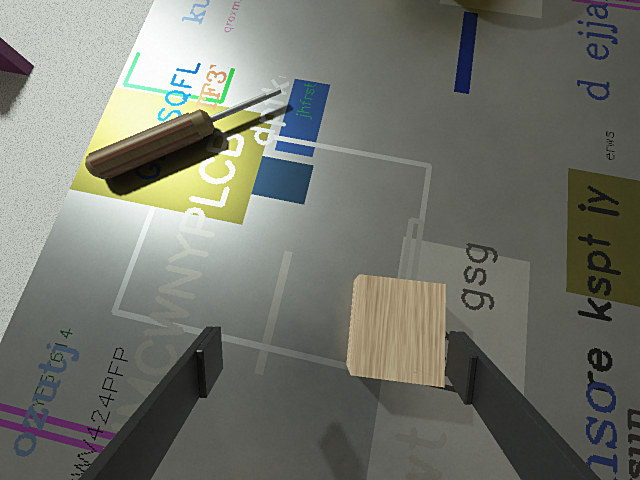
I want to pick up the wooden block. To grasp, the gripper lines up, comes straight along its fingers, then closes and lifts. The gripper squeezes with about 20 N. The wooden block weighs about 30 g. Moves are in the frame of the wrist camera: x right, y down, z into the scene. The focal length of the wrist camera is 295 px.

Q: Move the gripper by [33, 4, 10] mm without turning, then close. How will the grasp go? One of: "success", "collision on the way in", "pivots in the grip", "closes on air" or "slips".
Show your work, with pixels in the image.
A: Open fingertips: [313, 347] and [520, 351]
Their height above the table: 43 mm
Way in: clear.
Between the pads: nothing. They close 13 mm short of it.
Answer: closes on air

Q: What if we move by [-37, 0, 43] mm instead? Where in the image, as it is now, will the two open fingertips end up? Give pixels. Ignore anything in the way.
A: [178, 317] and [338, 320]

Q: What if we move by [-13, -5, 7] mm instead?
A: [196, 327] and [406, 331]

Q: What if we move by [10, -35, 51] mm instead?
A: [272, 248] and [425, 250]

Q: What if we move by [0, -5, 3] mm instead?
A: [225, 330] and [442, 335]
